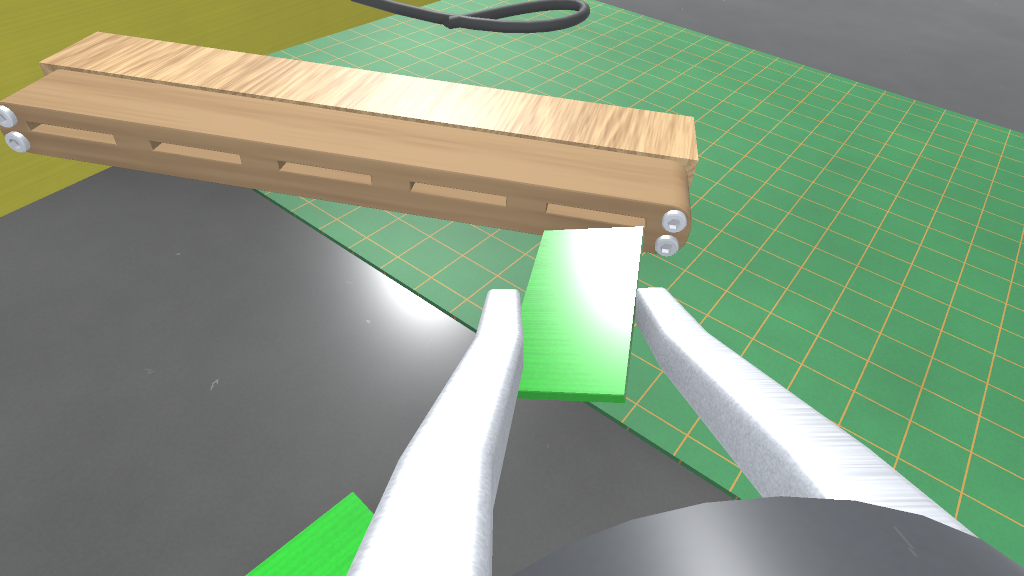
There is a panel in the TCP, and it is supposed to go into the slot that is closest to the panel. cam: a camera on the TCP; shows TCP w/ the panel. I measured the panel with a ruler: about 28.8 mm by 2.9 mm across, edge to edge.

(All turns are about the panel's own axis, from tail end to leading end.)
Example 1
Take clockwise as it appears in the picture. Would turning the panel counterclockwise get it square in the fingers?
No

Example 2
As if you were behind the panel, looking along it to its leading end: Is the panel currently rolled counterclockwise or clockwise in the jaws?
Counterclockwise
